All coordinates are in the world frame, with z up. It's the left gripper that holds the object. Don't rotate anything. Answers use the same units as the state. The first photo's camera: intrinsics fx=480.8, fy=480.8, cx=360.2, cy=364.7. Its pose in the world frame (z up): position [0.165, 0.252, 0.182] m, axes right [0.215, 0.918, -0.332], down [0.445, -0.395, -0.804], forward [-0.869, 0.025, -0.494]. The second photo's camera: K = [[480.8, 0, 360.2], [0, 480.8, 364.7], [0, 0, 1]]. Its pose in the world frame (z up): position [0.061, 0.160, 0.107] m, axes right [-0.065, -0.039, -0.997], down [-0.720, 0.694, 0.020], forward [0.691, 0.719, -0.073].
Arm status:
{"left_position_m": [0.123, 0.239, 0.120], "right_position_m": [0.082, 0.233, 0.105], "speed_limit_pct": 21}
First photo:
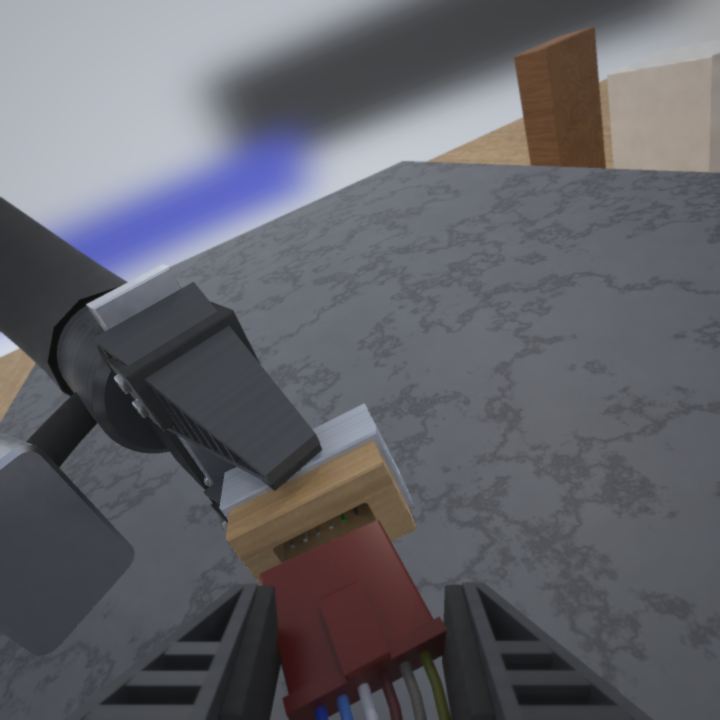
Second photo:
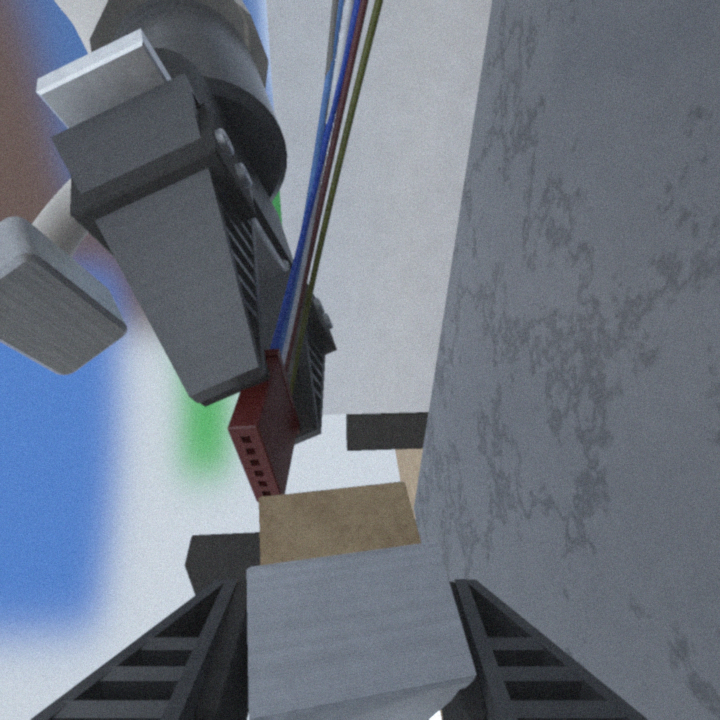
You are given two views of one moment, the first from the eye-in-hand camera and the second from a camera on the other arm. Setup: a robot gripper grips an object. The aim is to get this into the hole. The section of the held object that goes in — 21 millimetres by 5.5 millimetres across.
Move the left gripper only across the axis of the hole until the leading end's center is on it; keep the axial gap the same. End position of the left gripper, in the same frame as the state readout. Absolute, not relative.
[0.124, 0.237, 0.109]
